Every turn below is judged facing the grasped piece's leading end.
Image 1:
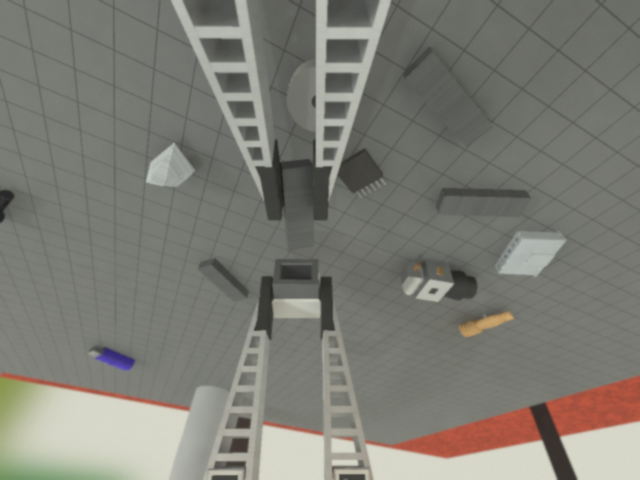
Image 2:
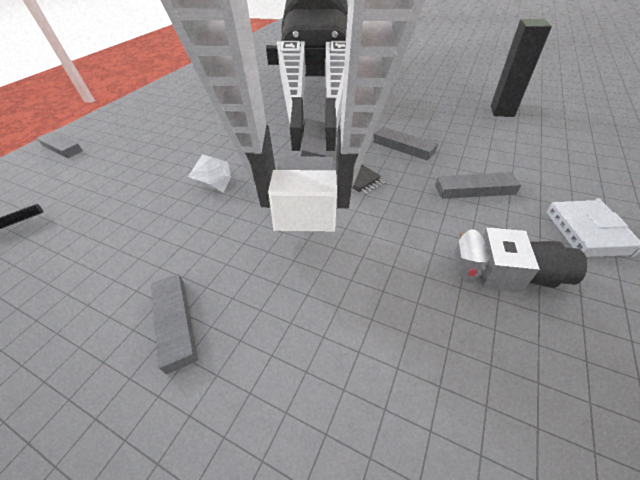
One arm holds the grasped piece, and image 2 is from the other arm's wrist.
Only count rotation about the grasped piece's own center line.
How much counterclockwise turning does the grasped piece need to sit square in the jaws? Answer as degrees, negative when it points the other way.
13.8
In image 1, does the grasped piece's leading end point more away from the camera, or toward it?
away
